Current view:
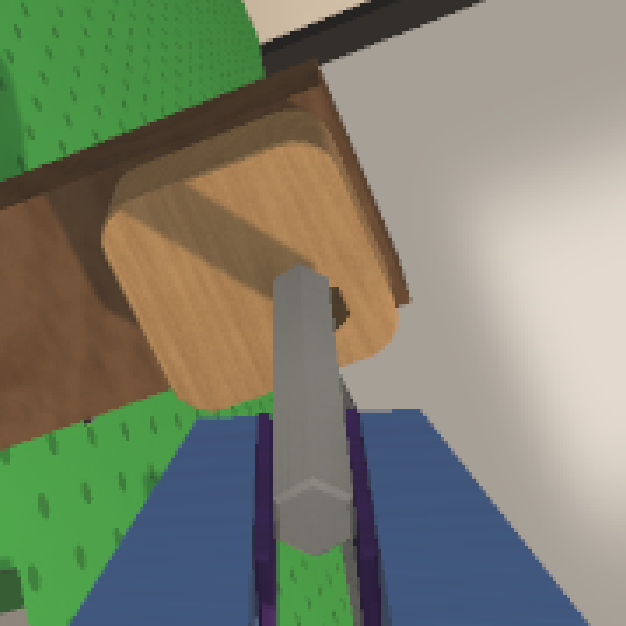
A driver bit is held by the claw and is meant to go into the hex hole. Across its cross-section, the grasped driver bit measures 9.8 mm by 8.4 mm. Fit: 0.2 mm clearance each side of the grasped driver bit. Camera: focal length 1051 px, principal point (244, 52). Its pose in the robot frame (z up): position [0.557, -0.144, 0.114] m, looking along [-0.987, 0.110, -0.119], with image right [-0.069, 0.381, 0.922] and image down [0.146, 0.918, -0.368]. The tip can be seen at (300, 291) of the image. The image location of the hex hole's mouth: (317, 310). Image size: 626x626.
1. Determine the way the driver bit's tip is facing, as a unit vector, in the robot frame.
[-0.99, -0.11, 0.00]
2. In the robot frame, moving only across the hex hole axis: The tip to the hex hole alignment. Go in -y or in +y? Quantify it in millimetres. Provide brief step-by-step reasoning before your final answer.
Move right ≈ 2.3 mm, along [-0.04, 0.30, 0.95]
Move away from the camera ≈ 4.3 mm, along [-0.13, 0.95, -0.30]
y: 2.3 × 0.3 + 4.3 × 0.95 = 4.8 mm
Final answer: +y, 4.8 mm
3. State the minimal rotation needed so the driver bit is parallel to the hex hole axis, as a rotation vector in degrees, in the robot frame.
[0, 0, 2]
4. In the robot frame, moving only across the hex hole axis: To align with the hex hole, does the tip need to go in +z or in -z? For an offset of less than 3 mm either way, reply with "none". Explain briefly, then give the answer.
Move right ≈ 2.3 mm, along [-0.04, 0.30, 0.95]
Move away from the camera ≈ 4.3 mm, along [-0.13, 0.95, -0.30]
z: 2.3 × 0.95 + 4.3 × -0.3 = 0.9 mm
Final answer: none
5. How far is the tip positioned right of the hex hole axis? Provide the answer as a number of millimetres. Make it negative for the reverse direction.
-2.3
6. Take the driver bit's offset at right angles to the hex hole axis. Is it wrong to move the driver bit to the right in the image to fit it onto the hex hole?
No
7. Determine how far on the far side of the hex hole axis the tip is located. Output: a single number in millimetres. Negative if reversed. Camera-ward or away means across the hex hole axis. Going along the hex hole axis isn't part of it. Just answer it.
-4.3
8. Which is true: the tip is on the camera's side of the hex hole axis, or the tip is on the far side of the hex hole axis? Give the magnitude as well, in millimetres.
Camera's side, 4.3 mm
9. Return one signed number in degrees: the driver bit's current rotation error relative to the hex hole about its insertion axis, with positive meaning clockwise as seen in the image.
19
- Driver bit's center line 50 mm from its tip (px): (313, 513)
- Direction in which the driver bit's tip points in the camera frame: [0.02, -0.24, 0.97]
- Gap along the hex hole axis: 1.5 mm
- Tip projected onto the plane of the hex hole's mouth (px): (300, 287)
